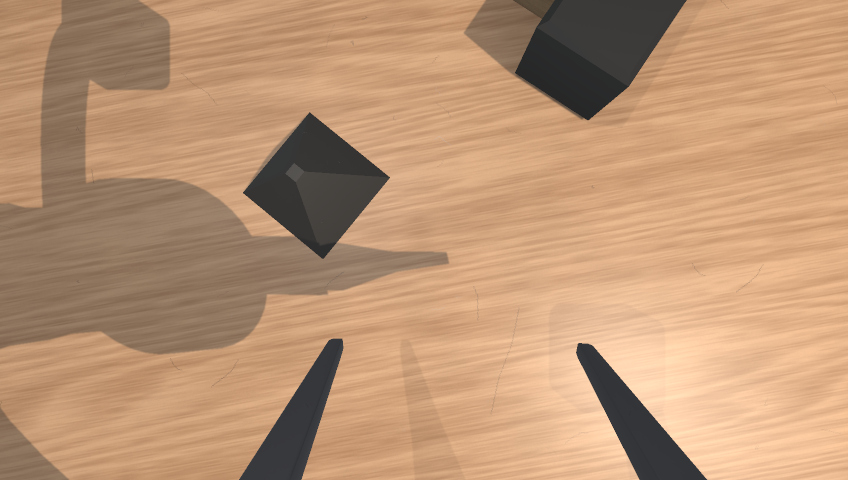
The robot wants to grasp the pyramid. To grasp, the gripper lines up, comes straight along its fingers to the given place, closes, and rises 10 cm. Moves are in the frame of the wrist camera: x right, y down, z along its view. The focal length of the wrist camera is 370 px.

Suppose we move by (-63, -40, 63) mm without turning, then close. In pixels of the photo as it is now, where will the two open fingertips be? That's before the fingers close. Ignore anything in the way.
(244, 228) and (397, 230)

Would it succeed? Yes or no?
No

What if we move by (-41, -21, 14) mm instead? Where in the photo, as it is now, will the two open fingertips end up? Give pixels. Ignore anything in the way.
(239, 276) and (447, 279)

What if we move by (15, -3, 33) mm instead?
(397, 313) and (581, 316)
